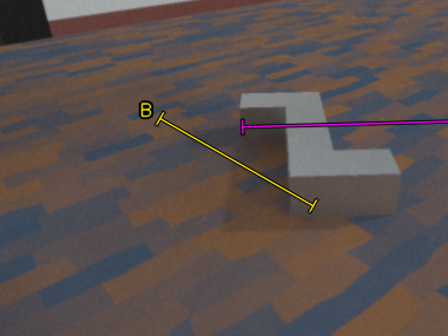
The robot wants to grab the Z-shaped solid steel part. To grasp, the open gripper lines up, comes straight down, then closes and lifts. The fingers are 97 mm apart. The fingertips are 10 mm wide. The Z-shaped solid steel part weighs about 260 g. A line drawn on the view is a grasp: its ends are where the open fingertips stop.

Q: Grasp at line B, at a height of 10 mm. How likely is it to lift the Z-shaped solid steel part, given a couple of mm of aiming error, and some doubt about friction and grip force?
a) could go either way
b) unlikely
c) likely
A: b
